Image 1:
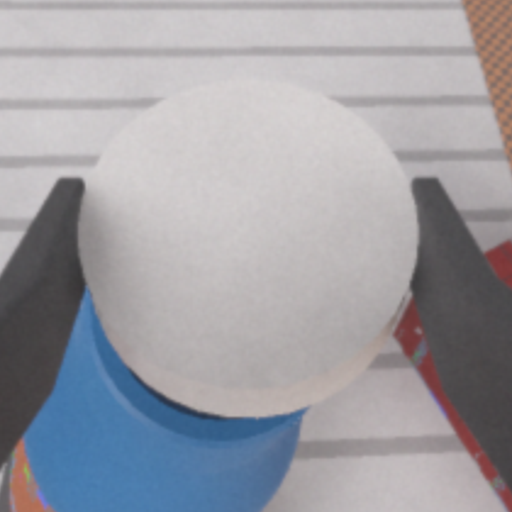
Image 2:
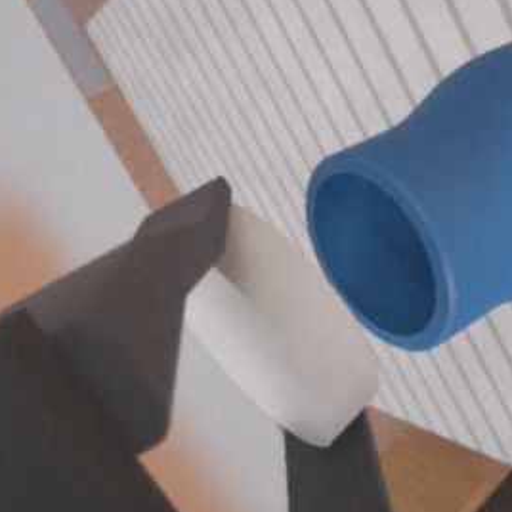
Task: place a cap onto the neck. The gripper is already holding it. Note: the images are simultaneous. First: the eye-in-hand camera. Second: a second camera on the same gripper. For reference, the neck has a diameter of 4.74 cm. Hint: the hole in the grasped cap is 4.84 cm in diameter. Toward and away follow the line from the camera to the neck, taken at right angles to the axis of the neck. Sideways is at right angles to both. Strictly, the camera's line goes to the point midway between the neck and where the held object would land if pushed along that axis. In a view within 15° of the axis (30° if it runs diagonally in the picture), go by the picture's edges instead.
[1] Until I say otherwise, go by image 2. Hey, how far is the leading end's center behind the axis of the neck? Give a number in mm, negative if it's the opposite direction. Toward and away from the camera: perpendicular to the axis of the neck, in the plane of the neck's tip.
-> 0.0
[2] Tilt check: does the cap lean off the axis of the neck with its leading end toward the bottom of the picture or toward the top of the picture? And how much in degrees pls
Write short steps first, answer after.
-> Leading end at [282, 300]
10 mm back along its center line: [246, 332]
If it were straight, that would be at [242, 322]
The difference has a component of 11.3 px toward the bottom of the picture
At about 5.15 px/mm, that's 11.3 / 5.15 = 2.2 mm
Its rear end leans asin(2.2 / 10) = 13° that way, so its leading end points toward the top of the picture
Answer: 13° up
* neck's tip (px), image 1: [215, 308]
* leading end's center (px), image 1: [248, 253]
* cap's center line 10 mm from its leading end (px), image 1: [248, 224]
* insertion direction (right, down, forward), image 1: [-0.24, 0.61, 0.75]
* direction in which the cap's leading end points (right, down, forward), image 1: [0.00, 0.63, 0.77]
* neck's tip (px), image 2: [369, 255]
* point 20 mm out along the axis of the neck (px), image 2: [297, 294]
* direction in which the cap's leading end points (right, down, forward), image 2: [0.72, -0.56, 0.41]
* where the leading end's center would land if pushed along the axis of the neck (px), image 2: [368, 253]
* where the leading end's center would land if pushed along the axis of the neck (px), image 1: [217, 307]
